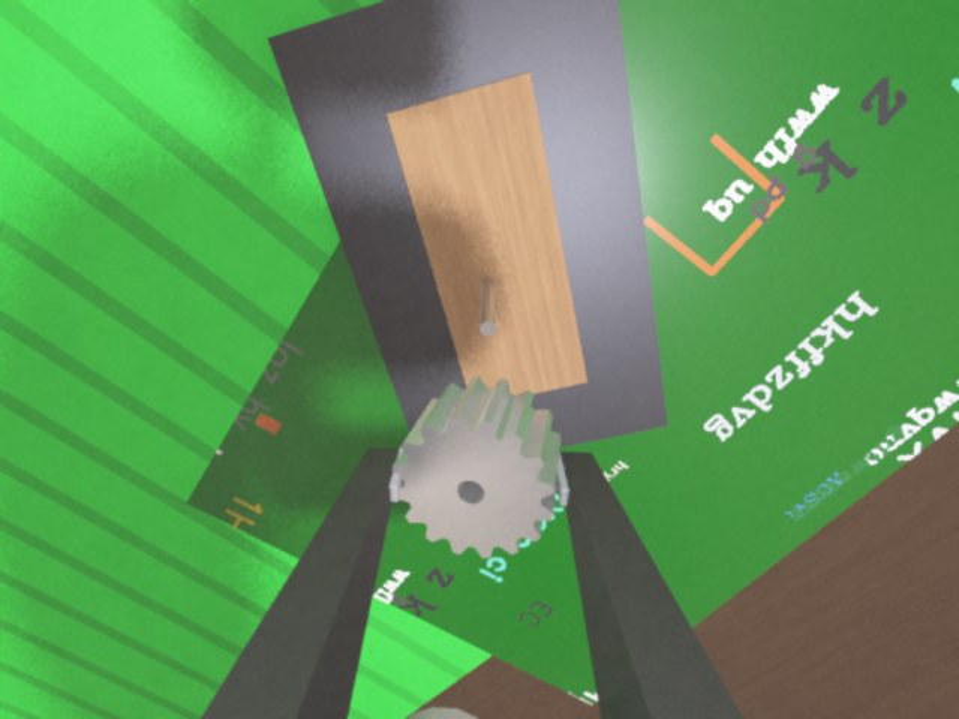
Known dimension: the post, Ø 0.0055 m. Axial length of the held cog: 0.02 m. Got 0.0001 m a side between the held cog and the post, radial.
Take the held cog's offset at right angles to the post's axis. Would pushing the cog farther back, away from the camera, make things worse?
Yes

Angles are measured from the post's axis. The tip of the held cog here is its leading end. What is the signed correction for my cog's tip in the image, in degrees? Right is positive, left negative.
-11.3°

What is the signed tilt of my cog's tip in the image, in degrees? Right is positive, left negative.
11.3°

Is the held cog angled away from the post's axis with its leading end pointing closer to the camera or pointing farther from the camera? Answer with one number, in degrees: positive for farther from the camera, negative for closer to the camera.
1.7
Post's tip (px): (488, 329)
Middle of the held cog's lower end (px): (489, 441)
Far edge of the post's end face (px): (488, 336)
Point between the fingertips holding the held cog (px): (479, 455)
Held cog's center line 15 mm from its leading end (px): (476, 477)
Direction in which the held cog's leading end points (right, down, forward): [0.21, -0.37, 0.90]
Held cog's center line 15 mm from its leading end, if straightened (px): (489, 480)
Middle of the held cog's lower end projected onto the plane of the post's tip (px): (488, 347)
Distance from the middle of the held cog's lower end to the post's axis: 7 mm
